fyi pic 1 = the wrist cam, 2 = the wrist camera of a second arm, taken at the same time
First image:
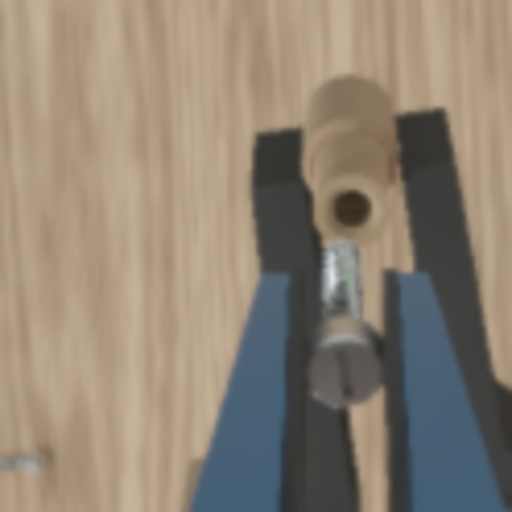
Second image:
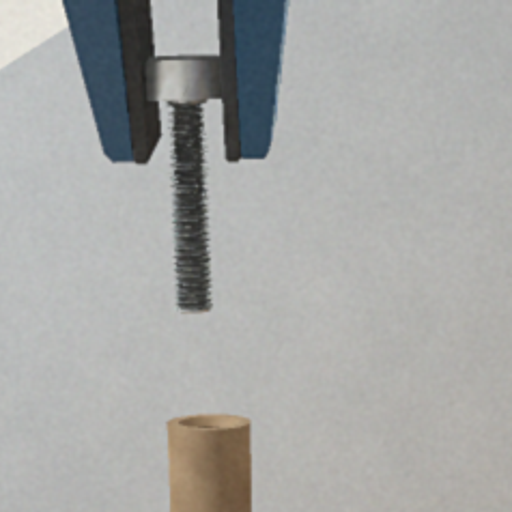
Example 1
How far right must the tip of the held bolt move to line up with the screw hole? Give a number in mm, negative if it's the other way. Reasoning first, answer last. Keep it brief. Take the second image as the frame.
Tip at (193, 310), screw hole at (208, 421)
Gap along the axis ≈ 11.4 mm
Pushed straight in, it lands at (197, 422)
Its miss has a component of 11.8 px left
Scale that way ≈ 9.47 px/mm
Offset = 11.8 / 9.47 = 1.2 mm
Final answer: 1.2

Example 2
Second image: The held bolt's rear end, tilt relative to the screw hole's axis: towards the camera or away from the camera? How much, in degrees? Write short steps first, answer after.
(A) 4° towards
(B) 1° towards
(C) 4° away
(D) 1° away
If it were straight, the held bolt would be seen about 85° from end-on
It's seen about 81° from end-on
Its rear end leans 85 - 81 = 4° towards the camera, so its tip points away from the camera
Final answer: A

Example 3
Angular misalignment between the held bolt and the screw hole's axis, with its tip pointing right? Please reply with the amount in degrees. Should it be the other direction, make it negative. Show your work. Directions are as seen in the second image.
Tip at (193, 310)
20 mm back along its center line: (186, 93)
If it were straight, that would be at (187, 93)
The difference has a component of 1.1 px left
At about 10.54 px/mm, that's 1.1 / 10.54 = 0.1 mm
Its rear end leans asin(0.1 / 20) = 0° that way
Final answer: 0
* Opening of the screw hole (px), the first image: (352, 212)
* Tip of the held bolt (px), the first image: (342, 255)
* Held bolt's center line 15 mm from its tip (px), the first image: (343, 328)
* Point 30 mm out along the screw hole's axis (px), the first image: (356, 334)
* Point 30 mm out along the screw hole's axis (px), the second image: (201, 109)
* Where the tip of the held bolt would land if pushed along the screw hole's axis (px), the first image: (341, 213)
